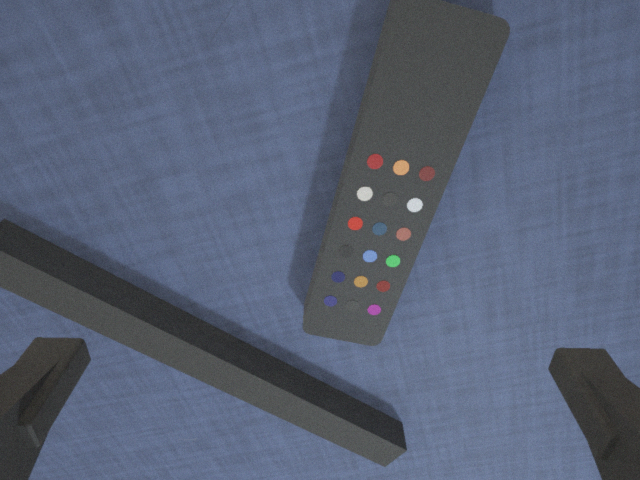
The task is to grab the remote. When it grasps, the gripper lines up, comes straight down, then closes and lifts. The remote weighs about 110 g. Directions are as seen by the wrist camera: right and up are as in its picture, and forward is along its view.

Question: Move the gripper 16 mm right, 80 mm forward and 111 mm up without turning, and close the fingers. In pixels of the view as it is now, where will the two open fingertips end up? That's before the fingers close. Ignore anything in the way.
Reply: [232, 15] and [486, 19]

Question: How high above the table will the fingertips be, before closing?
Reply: 11 mm

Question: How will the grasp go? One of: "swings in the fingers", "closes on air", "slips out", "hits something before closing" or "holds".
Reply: hits something before closing
